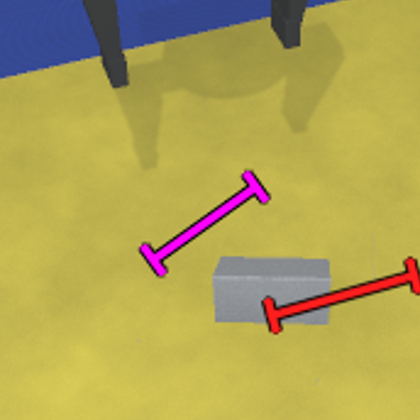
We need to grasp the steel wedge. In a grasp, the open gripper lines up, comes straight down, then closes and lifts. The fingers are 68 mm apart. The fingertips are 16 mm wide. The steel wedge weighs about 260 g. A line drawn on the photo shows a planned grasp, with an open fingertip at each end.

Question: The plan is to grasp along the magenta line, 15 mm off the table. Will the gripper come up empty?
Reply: Yes
